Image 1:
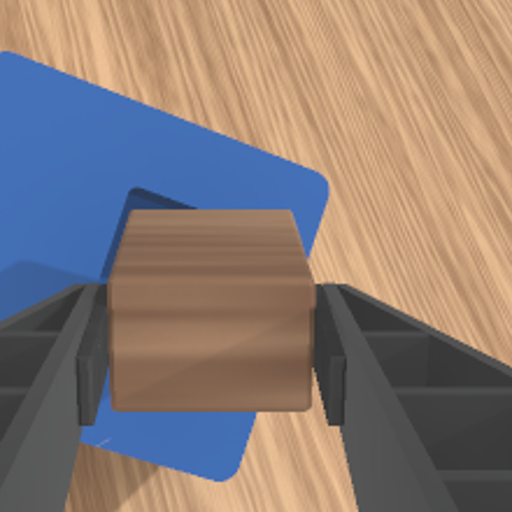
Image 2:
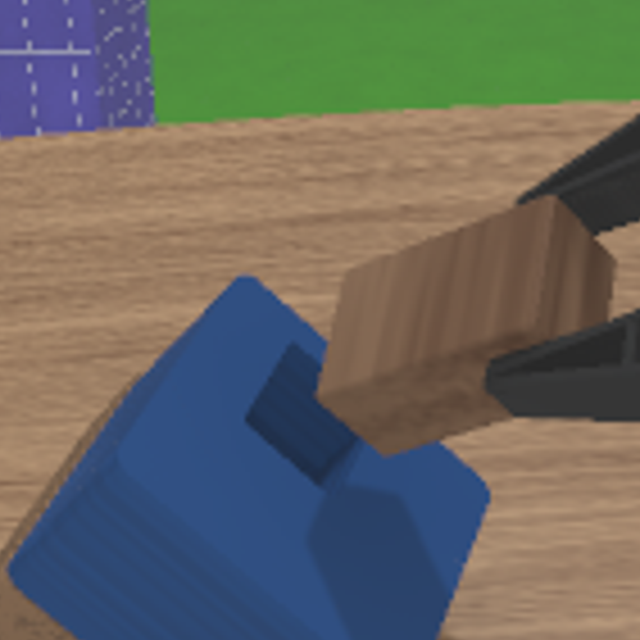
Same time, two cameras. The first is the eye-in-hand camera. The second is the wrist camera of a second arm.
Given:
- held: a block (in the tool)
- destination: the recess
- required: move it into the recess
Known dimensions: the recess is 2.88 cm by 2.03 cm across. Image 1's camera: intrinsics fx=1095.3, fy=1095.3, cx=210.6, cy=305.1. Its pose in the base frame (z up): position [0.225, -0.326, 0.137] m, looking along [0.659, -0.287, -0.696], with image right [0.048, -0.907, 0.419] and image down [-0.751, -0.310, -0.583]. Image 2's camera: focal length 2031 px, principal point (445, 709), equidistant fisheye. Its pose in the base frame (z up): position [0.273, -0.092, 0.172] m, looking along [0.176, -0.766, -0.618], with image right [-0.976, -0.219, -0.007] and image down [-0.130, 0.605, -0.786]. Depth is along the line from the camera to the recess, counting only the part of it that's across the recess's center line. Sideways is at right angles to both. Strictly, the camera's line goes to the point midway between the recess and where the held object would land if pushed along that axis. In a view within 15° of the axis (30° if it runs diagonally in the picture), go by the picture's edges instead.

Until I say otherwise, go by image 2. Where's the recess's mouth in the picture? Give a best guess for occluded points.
(313, 418)

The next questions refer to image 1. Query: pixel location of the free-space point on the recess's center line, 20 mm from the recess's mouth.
(218, 268)

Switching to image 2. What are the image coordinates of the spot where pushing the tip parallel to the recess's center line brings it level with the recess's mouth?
(309, 414)

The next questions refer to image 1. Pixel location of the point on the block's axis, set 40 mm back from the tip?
(211, 341)

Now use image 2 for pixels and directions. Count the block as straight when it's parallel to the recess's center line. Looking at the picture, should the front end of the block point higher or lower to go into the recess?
lower

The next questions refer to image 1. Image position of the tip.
(211, 262)

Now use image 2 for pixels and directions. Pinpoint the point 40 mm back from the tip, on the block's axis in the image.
(563, 296)

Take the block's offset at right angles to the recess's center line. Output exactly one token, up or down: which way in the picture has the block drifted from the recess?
up

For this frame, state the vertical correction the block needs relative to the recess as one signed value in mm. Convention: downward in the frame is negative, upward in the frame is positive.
-0.9 mm

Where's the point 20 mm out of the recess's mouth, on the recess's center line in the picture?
(388, 347)

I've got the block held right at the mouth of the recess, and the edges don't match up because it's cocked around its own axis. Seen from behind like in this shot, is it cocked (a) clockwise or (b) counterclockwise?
b

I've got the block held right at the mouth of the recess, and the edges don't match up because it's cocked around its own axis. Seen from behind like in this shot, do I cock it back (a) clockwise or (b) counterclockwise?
a

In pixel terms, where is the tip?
(362, 363)

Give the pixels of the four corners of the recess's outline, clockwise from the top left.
(292, 339), (378, 415), (335, 501), (242, 420)

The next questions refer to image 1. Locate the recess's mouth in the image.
(187, 264)

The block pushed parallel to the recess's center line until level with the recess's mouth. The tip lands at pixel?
(188, 259)
